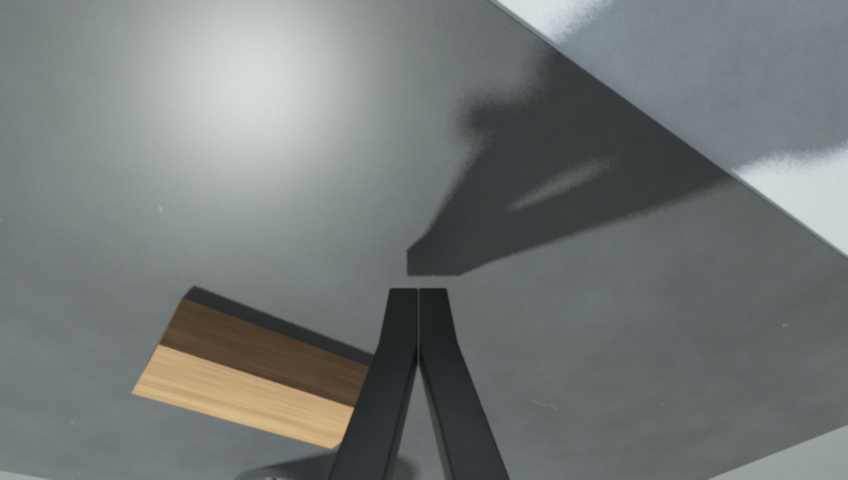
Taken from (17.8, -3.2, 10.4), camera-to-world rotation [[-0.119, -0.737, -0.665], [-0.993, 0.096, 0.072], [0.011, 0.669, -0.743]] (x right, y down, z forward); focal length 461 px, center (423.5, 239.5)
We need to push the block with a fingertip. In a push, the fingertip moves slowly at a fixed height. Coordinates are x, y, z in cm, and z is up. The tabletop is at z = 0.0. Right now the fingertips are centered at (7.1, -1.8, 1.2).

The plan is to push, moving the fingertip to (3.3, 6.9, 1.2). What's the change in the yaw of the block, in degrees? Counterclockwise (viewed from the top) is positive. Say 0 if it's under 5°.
43
